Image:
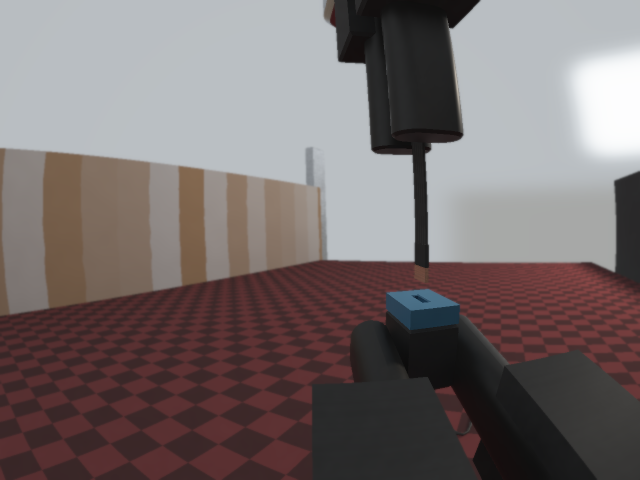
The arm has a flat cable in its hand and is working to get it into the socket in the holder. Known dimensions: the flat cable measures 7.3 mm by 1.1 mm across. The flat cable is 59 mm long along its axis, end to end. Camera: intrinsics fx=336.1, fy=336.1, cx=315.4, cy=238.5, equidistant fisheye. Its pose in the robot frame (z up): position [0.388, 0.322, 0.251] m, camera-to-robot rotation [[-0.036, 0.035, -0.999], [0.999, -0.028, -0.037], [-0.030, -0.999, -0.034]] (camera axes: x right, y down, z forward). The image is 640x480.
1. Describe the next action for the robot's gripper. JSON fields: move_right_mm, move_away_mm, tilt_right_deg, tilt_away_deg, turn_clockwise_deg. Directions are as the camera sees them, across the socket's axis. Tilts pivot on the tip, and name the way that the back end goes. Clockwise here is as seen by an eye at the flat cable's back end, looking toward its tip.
{"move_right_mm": 0.0, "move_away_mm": 0.0, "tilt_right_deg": 0, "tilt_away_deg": 0, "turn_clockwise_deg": 0}
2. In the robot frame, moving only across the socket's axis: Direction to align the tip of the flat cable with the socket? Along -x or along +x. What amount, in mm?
0.0 mm
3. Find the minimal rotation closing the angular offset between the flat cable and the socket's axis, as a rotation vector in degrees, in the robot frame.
[0, 0, 0]
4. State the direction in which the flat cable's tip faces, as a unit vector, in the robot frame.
[-0.04, 0.00, -1.00]
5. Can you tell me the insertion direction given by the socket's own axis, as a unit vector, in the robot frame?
[-0.04, 0.00, -1.00]
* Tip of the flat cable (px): (421,280)
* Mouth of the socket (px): (420,298)
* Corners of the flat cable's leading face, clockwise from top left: (414,278), (417,277), (428,282), (424,283)
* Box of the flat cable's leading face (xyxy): [414, 277, 428, 283]
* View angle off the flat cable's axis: 79°
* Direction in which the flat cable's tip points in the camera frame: [0.03, 1.00, 0.07]
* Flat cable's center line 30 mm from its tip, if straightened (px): (419,168)
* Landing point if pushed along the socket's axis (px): (420,298)
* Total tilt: 0°
